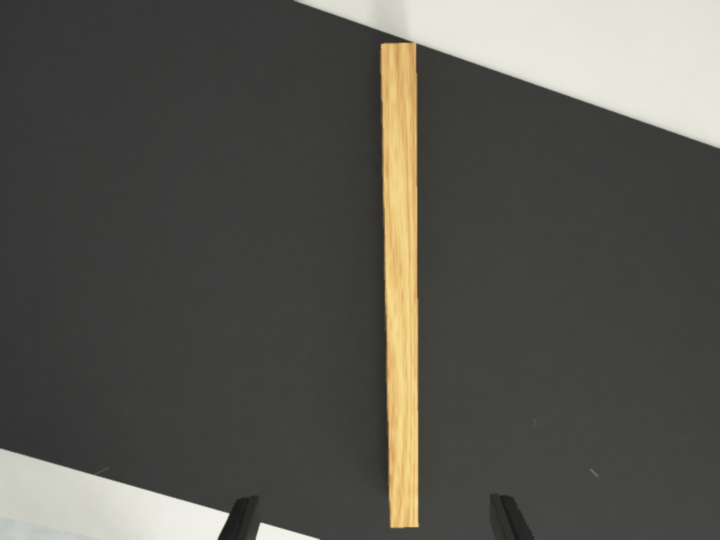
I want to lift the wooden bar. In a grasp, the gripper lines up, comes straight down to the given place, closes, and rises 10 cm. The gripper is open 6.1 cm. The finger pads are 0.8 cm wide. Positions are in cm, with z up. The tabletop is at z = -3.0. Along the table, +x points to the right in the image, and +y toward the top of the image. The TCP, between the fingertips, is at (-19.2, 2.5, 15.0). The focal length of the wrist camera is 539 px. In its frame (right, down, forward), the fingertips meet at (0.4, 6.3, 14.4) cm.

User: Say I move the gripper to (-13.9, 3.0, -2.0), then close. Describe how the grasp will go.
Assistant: A finger hits the wooden bar on the way in.

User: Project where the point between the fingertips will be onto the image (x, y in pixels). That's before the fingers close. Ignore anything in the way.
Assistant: (463, 302)

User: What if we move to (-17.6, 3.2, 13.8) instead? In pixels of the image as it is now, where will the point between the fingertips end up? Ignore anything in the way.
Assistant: (429, 459)

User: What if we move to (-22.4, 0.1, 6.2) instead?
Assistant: (299, 420)

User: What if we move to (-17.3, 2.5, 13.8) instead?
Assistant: (439, 480)

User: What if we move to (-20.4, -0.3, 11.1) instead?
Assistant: (338, 502)

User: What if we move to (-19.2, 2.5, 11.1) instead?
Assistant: (372, 431)
